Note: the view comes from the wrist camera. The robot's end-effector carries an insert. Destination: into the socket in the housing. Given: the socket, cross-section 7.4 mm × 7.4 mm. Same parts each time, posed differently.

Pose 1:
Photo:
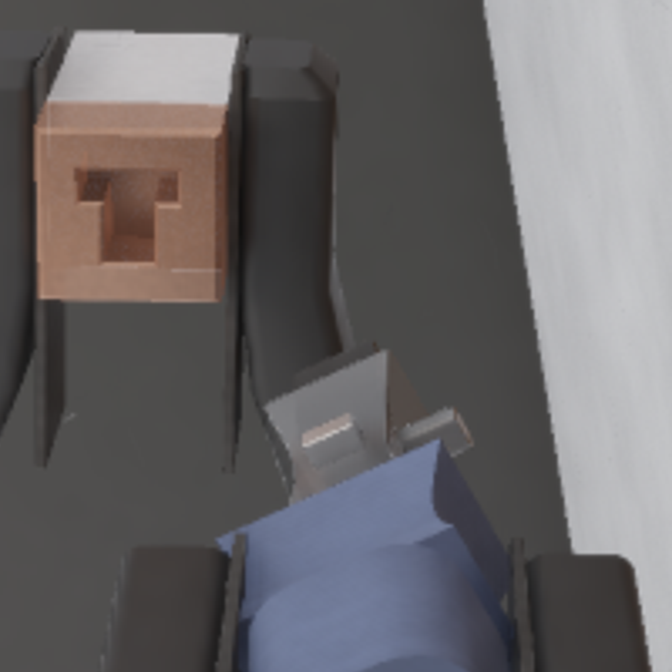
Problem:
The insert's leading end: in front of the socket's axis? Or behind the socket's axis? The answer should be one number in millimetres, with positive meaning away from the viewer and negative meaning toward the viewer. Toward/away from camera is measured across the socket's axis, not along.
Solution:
9.4
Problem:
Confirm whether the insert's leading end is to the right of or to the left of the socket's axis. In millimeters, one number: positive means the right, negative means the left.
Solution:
18.5
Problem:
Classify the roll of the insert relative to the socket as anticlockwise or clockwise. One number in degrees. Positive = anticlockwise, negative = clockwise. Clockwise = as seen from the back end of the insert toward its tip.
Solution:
27.2
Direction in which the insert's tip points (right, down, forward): [-0.07, -0.38, 0.92]
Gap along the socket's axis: 3.4 mm

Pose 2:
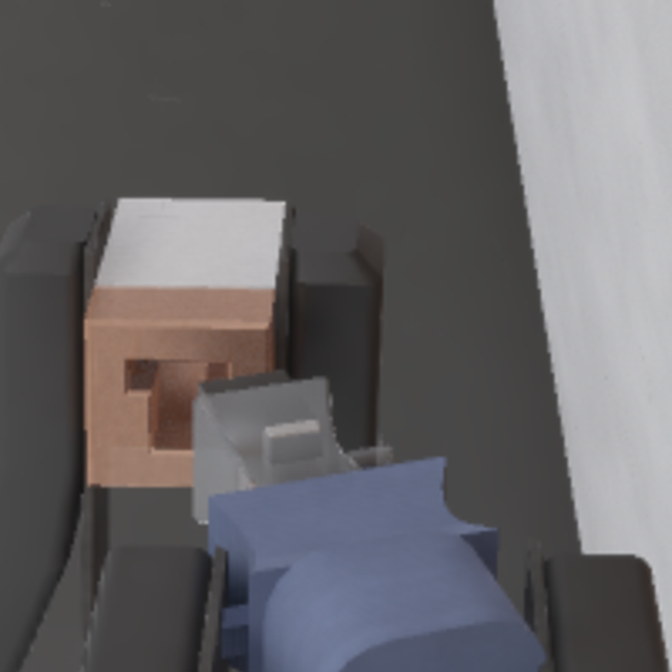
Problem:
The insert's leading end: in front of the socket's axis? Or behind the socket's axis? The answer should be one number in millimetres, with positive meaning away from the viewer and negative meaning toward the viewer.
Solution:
-0.9
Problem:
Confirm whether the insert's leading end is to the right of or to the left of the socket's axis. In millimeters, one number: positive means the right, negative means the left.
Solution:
4.7
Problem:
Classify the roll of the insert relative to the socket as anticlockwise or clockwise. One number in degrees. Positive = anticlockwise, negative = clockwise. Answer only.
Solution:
0.0
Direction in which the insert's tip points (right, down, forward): [-0.34, -0.29, 0.89]
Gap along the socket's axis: 1.2 mm

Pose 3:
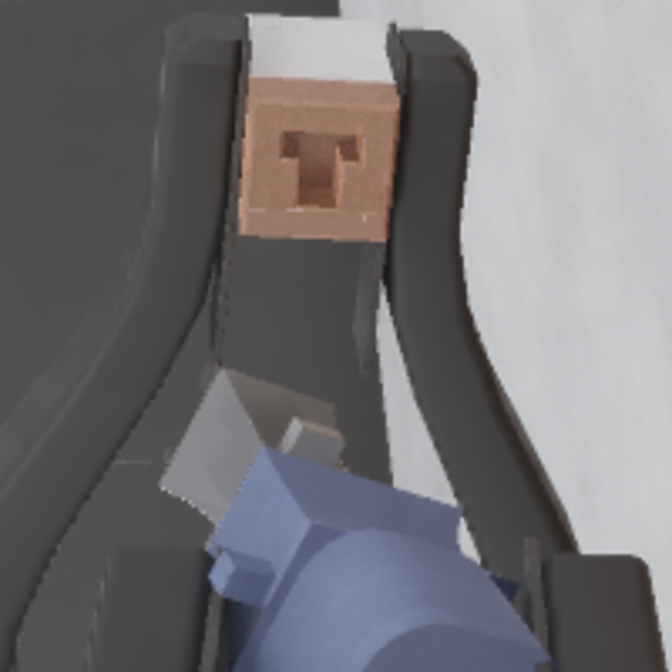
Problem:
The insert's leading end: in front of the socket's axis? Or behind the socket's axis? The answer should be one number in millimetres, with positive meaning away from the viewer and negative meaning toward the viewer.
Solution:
-2.3
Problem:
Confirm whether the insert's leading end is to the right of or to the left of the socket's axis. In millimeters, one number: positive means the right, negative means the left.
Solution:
-10.2
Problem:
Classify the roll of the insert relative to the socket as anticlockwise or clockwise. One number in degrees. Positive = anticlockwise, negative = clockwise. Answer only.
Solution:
-23.9
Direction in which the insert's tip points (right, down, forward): [-0.38, -0.31, 0.87]
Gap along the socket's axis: 46.9 mm

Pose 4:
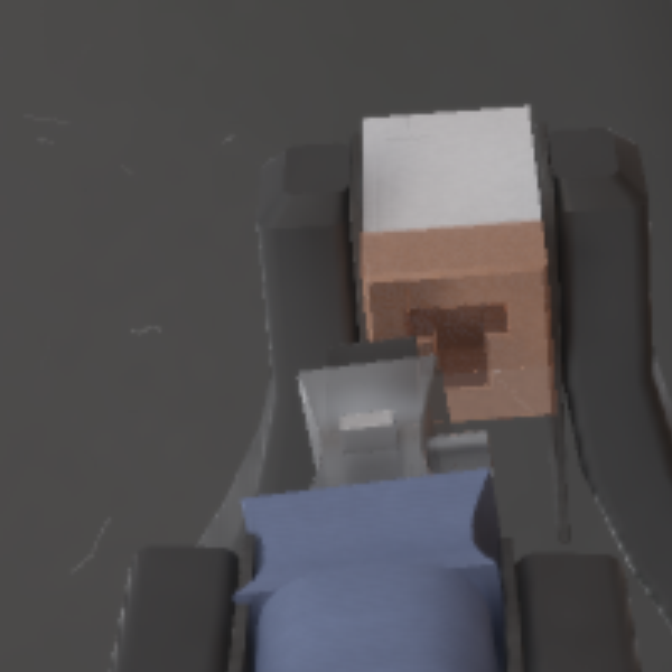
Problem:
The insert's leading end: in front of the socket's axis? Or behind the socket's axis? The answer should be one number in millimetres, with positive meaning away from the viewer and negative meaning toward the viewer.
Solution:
0.1
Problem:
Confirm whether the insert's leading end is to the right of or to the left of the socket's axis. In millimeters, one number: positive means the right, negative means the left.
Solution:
-6.3
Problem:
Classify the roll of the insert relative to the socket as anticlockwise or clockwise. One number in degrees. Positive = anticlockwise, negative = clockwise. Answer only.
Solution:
3.7
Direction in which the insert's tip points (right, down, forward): [-0.01, -0.42, 0.91]
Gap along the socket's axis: 2.9 mm
